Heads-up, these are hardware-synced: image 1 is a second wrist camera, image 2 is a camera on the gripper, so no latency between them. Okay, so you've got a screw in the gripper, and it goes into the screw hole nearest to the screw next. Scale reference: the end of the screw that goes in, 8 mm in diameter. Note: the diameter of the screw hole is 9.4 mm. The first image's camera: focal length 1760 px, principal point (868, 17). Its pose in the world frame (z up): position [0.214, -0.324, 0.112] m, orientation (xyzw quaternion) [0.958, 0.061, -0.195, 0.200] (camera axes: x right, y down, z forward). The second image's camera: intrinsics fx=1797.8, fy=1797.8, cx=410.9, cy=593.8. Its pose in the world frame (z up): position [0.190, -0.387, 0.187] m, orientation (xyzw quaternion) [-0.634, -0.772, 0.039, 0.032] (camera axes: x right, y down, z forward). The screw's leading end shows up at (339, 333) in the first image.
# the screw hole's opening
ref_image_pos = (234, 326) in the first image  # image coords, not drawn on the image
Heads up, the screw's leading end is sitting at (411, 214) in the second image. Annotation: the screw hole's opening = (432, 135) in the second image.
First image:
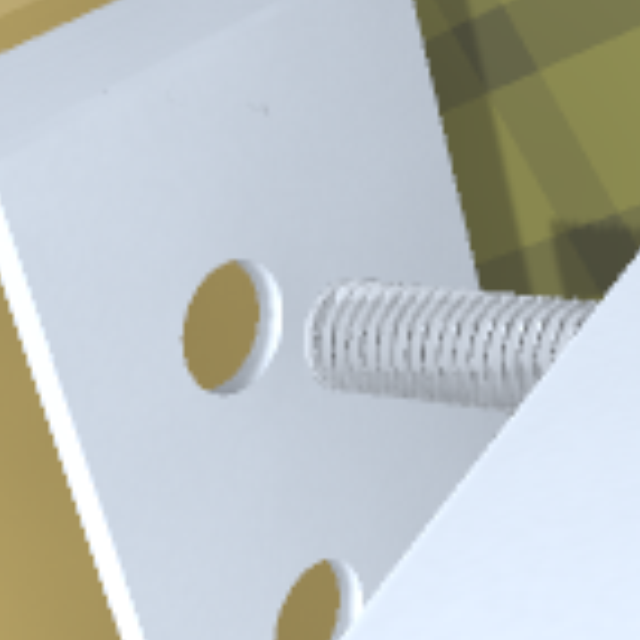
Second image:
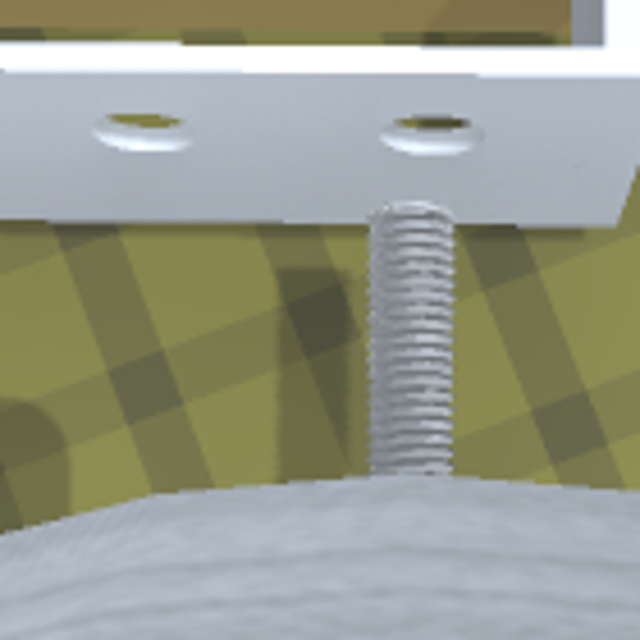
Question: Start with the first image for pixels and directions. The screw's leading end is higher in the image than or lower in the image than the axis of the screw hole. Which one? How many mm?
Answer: 0 mm

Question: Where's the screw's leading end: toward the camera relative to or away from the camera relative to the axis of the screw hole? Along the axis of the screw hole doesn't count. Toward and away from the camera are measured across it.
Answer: Away

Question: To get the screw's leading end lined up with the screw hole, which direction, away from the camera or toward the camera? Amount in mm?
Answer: 4 mm toward

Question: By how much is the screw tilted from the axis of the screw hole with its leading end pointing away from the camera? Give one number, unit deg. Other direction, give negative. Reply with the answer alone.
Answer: 0

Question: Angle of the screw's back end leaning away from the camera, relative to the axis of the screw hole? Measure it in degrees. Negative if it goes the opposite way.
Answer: 0

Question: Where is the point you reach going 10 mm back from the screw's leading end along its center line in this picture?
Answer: (454, 346)

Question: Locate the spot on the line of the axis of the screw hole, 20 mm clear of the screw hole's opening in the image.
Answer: (466, 356)

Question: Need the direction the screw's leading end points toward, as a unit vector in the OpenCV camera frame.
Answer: [-0.91, -0.01, 0.42]

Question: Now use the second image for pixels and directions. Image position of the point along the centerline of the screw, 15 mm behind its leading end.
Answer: (411, 378)

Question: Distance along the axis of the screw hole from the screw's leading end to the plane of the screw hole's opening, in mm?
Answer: 6 mm

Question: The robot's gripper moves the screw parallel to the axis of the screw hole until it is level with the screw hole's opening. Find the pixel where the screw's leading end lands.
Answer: (412, 149)

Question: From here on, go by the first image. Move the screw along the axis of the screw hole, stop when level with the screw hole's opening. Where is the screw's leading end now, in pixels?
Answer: (273, 324)
